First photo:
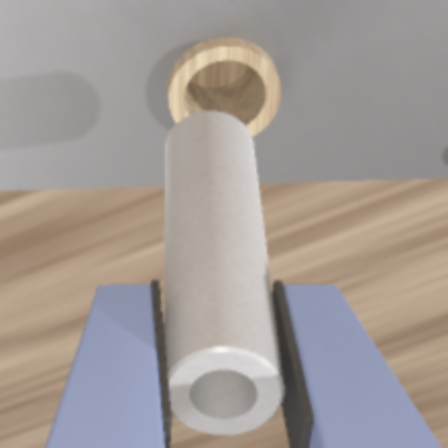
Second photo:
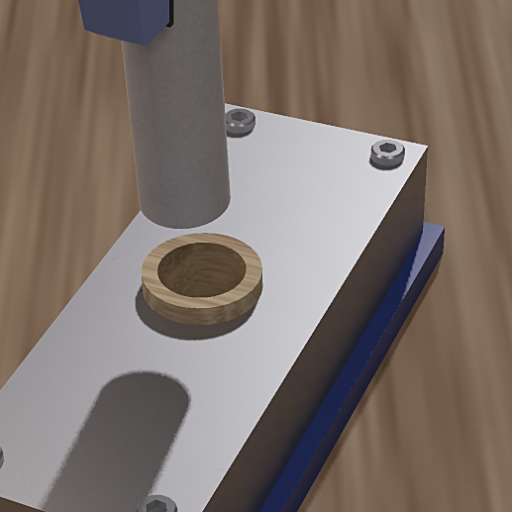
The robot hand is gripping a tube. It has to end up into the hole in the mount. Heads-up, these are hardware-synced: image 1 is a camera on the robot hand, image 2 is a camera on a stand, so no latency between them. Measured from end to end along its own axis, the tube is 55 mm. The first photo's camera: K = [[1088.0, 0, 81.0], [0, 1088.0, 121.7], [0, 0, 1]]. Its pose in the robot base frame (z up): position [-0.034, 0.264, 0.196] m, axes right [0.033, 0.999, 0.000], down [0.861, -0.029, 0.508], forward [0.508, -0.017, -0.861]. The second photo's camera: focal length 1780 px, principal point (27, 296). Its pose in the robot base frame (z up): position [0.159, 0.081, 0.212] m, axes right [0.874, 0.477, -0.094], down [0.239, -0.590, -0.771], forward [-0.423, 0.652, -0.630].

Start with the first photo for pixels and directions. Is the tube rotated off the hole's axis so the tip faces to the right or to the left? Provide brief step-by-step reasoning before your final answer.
Tip at (209, 148)
50 mm back along its center line: (221, 365)
If it were straight, that would be at (250, 365)
The difference has a component of 28.0 px to the left
At about 8.2 px/mm, that's 28.0 / 8.2 = 3.4 mm
Its tail end leans asin(3.4 / 50) = 4° that way, so its tip points to the right
=> right
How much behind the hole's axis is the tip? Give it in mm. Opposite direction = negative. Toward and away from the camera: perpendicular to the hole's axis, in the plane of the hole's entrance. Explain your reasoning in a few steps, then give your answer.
The first photo: tip at (209, 148), hole at (224, 96)
The second photo: tip at (184, 198), hole at (201, 269)
Let g be the gap along the axis, d the offset away from the first photo's camera, and s the offset to the right in the first photo
s ≈ -4.4 mm
In the first photo it looks 7.6 mm out along the axis: 0.5 g + 0.87 d + 0.02 s = 7.6
In the second photo it looks 11.1 mm out along the axis: 0.78 g - 0.15 d + 0.61 s = 11.1
Solving: g = 17.4 mm, d = -1.2 mm
=> -1.2
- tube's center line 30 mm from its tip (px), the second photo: (170, 39)
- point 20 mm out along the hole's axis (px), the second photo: (197, 169)
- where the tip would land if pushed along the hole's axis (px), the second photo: (188, 285)
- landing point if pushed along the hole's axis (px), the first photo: (199, 96)
